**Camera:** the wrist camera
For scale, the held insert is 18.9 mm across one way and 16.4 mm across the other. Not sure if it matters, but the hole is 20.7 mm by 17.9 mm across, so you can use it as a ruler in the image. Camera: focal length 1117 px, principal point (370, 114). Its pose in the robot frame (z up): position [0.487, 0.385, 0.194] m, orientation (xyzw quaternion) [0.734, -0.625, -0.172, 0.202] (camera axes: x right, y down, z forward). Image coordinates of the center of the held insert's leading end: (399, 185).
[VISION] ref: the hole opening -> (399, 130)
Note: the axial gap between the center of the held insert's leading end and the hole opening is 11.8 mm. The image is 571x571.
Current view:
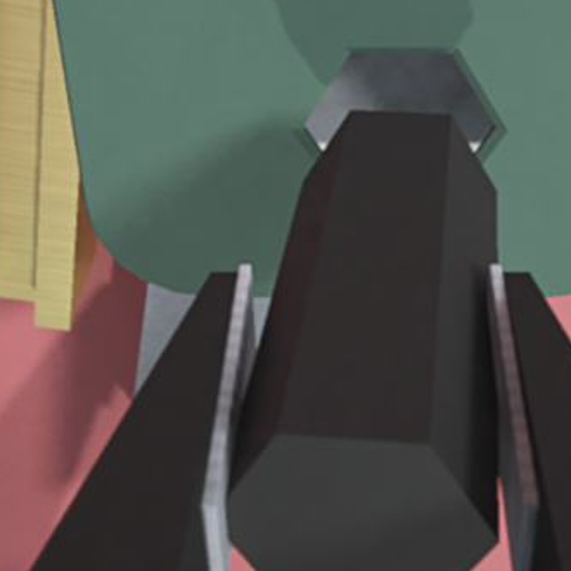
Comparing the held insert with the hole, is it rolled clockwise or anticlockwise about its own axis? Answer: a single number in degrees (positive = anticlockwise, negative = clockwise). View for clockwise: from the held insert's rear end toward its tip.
0

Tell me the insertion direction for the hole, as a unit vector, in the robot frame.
[0.00, 0.00, -1.00]

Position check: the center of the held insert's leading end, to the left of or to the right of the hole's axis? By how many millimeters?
left, 0.3 mm

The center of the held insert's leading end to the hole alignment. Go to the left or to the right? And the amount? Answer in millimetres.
right, 0.3 mm

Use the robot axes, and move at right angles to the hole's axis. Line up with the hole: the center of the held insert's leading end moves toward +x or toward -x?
-x

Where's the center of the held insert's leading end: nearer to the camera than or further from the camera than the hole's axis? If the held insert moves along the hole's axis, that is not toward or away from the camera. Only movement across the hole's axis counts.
nearer

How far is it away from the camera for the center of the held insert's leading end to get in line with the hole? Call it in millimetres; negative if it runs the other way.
1.0

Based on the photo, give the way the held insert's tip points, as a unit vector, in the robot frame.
[-0.01, -0.10, -1.00]

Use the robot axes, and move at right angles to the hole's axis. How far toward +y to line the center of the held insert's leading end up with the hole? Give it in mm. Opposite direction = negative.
-0.5

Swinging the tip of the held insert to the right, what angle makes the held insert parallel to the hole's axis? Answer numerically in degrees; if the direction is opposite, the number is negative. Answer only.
-5

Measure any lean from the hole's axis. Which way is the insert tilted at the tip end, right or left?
Right

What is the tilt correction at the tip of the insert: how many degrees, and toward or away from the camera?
2° toward the camera
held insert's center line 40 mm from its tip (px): (355, 516)
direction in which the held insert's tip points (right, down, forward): [0.10, -0.49, 0.87]
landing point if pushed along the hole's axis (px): (397, 122)
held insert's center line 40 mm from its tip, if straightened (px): (413, 528)
